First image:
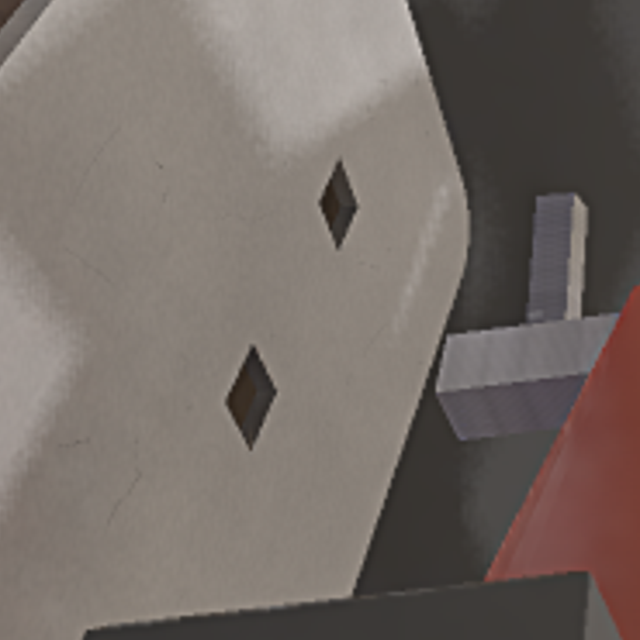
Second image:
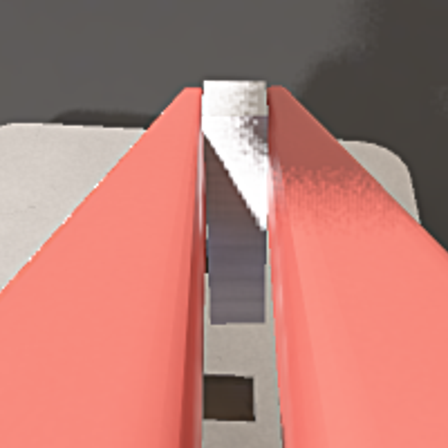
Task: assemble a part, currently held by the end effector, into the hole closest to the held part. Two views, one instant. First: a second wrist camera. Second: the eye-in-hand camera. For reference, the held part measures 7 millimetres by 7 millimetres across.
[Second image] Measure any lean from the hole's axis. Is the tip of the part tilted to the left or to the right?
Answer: The tip is tilted to the right.
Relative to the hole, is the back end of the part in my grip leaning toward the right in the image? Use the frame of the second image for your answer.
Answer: No
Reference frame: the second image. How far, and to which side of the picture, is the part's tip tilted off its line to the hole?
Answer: 5.8° to the right
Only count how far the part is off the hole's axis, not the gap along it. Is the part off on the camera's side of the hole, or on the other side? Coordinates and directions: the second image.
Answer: the other side
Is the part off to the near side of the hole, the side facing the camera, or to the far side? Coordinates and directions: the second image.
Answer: far
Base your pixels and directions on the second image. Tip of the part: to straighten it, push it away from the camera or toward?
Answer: Away
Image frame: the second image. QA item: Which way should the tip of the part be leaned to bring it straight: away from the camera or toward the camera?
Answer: The tip should be leaned 5.2° away from the camera.
